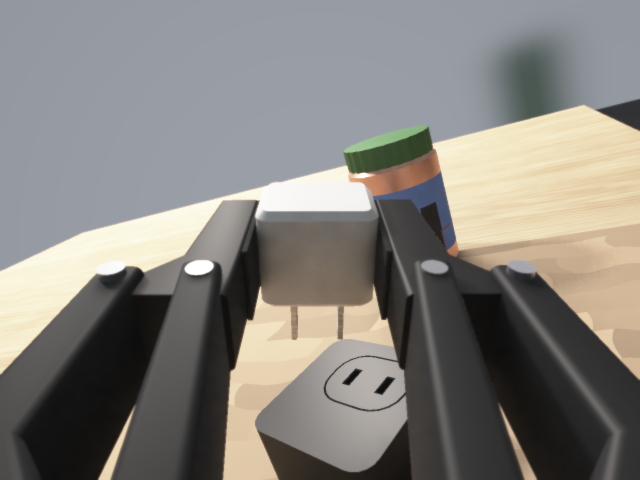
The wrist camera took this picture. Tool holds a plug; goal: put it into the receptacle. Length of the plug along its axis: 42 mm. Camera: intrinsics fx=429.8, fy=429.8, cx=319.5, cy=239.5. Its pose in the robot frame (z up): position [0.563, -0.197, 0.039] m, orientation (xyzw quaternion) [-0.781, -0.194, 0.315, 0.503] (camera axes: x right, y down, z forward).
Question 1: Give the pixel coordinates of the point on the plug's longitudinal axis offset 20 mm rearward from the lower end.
(317, 273)

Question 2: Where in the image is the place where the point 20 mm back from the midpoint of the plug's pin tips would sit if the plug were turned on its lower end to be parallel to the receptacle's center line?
(295, 270)

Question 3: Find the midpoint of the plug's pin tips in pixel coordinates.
(317, 333)

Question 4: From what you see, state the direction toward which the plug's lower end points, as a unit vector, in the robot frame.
[-0.33, -0.07, -0.94]

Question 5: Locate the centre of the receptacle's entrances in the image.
(368, 380)

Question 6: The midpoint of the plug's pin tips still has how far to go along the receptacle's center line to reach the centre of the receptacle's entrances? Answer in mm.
24 mm

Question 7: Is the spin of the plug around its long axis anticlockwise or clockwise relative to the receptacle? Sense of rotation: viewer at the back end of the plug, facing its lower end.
anticlockwise

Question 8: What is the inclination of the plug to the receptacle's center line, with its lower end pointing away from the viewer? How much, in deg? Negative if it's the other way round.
12

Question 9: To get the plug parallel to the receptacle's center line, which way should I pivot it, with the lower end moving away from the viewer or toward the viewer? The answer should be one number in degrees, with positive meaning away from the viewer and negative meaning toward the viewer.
-12

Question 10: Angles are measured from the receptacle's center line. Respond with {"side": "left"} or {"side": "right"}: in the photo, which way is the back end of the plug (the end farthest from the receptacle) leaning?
{"side": "right"}

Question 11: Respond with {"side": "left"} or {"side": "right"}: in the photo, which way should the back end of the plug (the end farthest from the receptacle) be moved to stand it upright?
{"side": "left"}

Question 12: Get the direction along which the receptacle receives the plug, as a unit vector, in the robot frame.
[0.00, 0.00, -1.00]

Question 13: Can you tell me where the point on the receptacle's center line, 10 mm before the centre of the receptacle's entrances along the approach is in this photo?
(359, 354)

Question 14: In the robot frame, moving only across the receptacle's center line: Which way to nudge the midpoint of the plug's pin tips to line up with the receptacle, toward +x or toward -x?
+x

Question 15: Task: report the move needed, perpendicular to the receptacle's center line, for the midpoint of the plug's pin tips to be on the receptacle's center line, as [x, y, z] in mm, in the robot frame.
[2.7, 10.7, 0.0]

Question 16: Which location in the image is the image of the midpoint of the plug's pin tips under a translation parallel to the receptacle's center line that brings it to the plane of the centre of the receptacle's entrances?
(341, 401)

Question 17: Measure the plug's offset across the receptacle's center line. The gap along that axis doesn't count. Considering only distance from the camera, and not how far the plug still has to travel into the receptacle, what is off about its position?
It is too close to the camera

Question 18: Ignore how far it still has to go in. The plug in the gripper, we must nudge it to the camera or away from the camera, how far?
Away from the camera, 5 mm.

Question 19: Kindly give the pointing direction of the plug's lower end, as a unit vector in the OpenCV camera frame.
[0.00, 0.89, 0.45]

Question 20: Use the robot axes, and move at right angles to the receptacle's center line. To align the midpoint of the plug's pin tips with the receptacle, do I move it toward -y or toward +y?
+y

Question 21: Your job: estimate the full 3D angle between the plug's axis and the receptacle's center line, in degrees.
19°
